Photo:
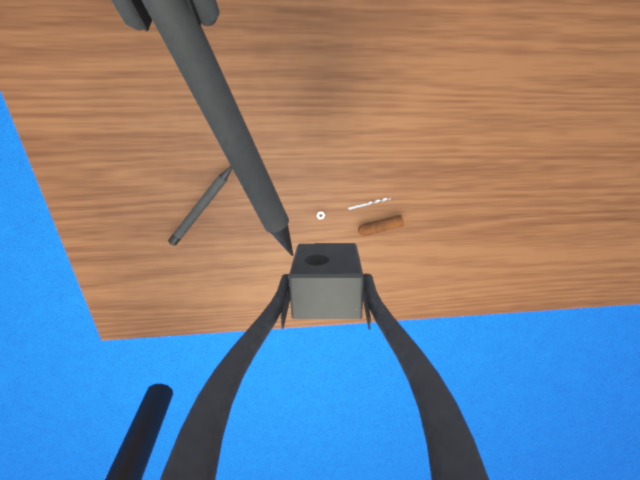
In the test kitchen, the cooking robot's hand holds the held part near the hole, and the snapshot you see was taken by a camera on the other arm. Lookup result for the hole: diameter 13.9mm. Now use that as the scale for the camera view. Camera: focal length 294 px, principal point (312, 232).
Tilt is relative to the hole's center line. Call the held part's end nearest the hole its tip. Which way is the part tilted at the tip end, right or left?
Right
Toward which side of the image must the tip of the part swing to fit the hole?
Left
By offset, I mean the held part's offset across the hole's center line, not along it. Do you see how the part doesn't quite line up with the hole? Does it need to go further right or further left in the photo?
It needs to go further right.
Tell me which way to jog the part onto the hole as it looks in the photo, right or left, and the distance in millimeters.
Right, 13.3 millimeters
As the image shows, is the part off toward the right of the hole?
No
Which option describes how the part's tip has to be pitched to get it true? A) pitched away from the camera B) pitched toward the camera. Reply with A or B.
B
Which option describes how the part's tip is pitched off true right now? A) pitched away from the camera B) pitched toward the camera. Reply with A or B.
A
